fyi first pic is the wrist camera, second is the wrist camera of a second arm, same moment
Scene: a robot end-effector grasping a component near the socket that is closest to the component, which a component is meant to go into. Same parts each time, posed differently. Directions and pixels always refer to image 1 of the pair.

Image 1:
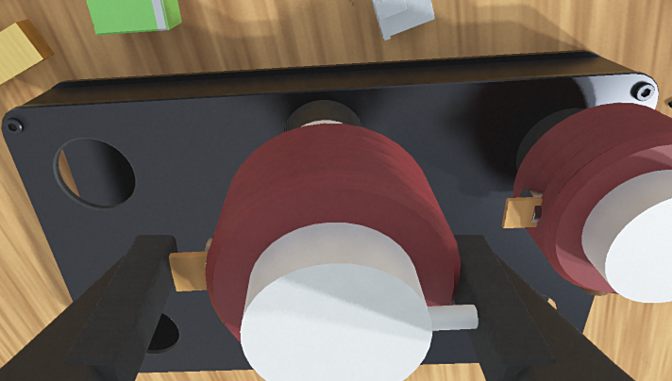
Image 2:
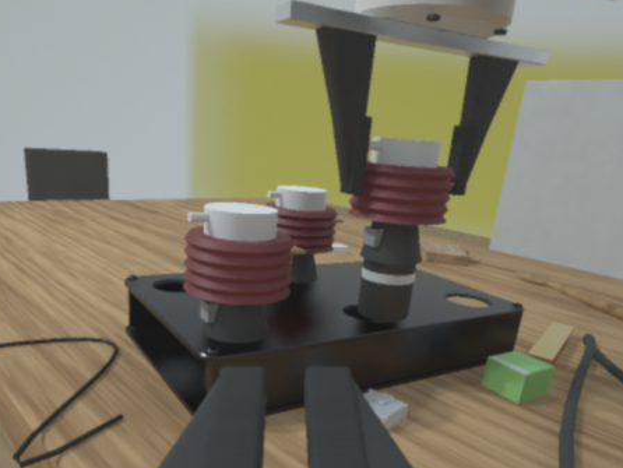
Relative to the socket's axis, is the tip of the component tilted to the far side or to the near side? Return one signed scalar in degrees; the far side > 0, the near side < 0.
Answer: -0.1
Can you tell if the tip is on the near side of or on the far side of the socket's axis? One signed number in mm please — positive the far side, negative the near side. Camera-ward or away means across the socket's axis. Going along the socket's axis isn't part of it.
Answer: -9.9
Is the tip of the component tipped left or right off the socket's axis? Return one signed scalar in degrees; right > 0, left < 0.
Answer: -0.9
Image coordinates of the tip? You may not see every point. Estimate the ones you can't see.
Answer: (323, 138)
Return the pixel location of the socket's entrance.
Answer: (324, 164)
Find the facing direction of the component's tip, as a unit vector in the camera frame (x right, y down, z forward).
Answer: [0.00, -0.50, 0.87]

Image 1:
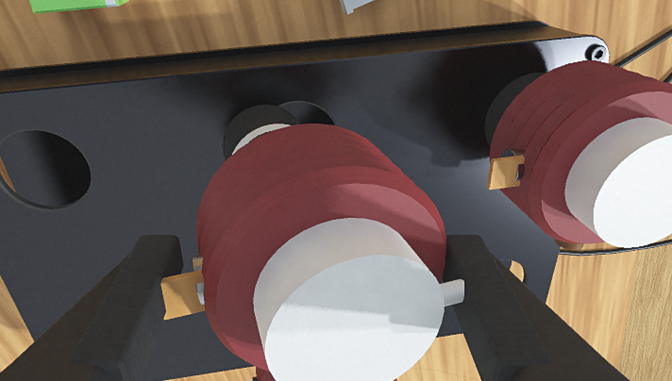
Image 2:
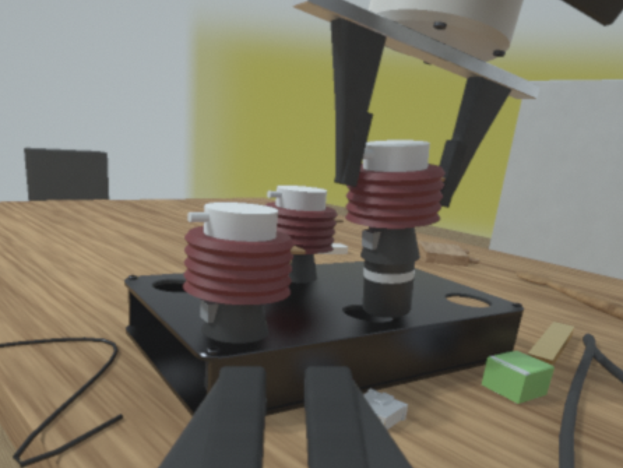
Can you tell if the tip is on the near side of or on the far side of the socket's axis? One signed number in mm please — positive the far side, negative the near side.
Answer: -3.0
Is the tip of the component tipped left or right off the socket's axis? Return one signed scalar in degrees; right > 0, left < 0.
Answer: -7.3
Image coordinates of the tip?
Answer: (263, 143)
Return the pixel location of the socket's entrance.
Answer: (297, 143)
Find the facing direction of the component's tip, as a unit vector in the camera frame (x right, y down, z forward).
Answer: [-0.27, -0.47, 0.84]
